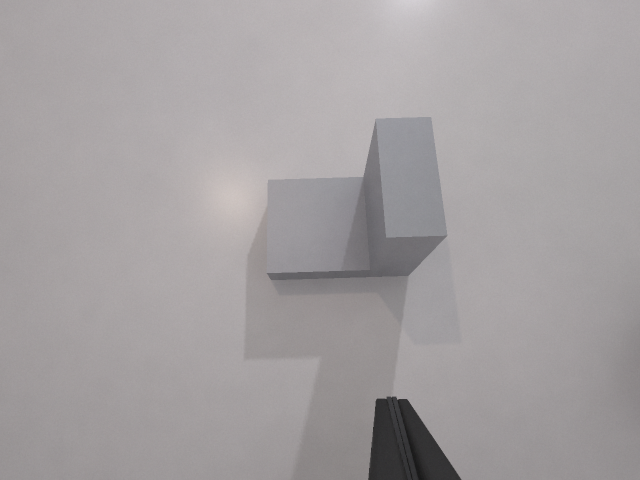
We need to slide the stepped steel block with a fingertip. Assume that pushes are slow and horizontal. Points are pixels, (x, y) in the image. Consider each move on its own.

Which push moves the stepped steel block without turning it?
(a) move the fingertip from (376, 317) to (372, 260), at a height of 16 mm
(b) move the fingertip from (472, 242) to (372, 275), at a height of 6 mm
(a)
